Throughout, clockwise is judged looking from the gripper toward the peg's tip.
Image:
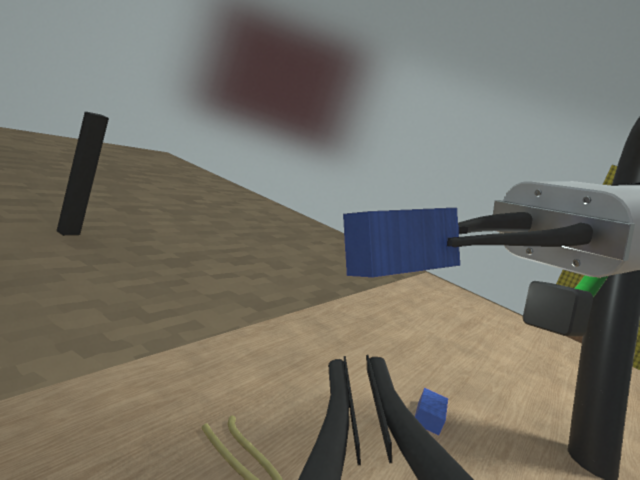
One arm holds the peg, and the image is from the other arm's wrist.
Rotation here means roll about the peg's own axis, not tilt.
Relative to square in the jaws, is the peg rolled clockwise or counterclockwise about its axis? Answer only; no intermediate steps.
clockwise

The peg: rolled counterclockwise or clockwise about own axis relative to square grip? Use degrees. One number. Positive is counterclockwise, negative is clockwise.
-13
